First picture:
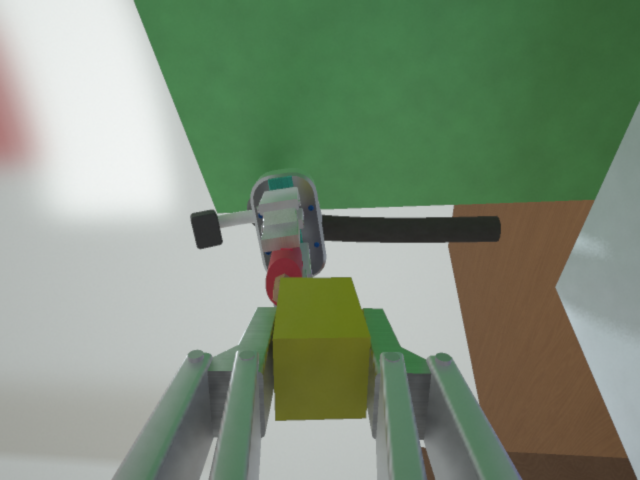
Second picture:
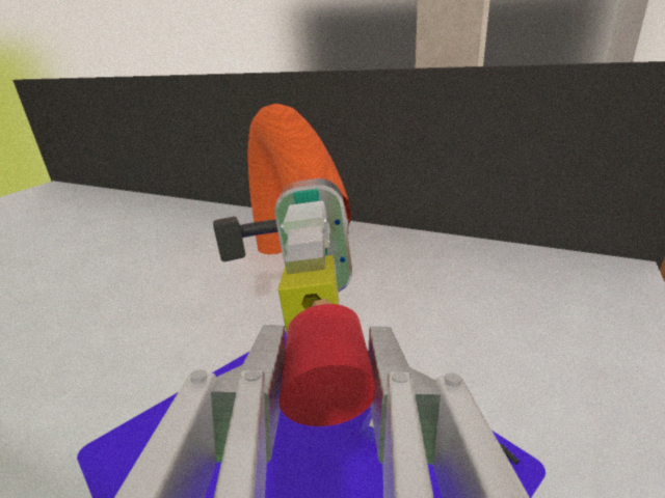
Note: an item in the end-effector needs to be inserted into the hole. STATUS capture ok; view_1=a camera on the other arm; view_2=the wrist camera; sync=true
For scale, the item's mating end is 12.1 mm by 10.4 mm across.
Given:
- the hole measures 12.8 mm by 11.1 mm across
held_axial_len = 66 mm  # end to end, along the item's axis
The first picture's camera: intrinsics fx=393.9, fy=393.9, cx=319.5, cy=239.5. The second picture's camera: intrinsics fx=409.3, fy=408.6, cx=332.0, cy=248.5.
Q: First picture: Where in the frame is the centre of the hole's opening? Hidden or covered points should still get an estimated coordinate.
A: (305, 313)

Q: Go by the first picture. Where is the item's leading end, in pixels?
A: (282, 295)

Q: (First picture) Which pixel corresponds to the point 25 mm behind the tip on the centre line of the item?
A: (284, 279)

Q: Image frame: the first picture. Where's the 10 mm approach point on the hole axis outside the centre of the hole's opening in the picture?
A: (305, 303)

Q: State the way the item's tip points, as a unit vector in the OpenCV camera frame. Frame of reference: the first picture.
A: [0.05, 0.25, -0.97]

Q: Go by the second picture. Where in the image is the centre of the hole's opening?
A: (312, 302)

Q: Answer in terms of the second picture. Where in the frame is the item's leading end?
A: (322, 309)

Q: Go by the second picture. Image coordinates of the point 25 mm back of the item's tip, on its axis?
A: (324, 334)

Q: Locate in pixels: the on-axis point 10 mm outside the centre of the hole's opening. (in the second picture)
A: (311, 310)

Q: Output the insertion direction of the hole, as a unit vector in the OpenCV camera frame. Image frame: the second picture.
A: [-0.01, -0.28, 0.96]

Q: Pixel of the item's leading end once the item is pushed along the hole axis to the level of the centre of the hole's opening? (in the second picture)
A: (323, 281)

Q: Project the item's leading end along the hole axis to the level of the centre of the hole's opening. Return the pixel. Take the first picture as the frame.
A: (279, 330)

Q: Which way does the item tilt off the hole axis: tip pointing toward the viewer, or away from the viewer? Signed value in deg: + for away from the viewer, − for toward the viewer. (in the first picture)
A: -3

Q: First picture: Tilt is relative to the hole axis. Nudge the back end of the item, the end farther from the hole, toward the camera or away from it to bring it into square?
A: Toward the camera

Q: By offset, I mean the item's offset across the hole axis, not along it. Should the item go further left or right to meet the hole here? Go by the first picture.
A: right

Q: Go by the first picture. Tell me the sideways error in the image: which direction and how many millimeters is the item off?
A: Left, 12 mm

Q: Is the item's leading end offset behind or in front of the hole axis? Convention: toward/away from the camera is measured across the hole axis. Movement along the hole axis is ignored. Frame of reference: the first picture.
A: behind

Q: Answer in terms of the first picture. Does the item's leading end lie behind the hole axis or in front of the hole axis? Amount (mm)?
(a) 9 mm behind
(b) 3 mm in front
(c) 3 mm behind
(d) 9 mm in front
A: a
